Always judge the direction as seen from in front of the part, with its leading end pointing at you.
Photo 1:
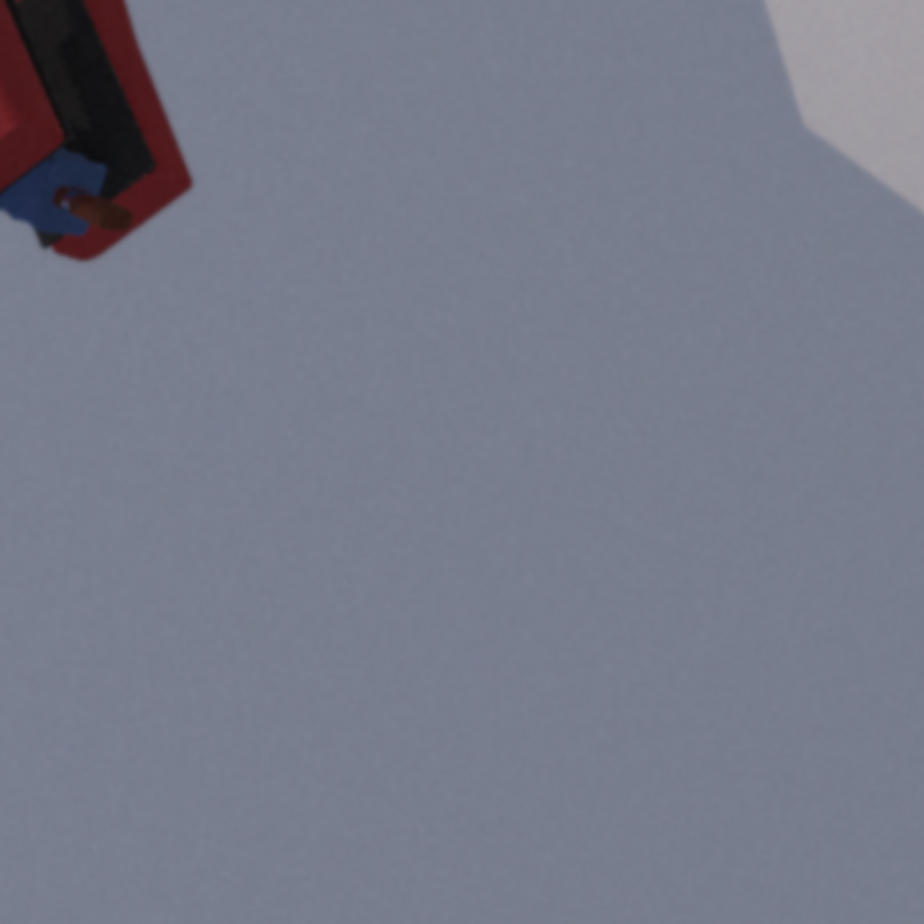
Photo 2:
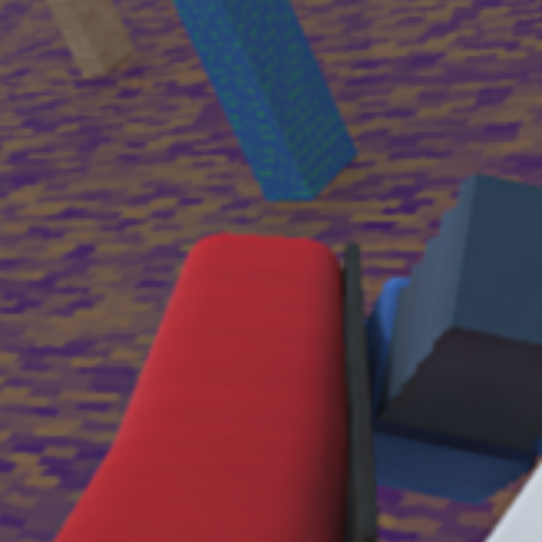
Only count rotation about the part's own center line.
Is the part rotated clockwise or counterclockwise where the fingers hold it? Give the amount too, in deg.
Counterclockwise, 8°
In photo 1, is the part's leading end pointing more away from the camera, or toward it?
Toward
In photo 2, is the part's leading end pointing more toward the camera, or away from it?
Away
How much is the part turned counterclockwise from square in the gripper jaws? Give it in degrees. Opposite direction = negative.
+8
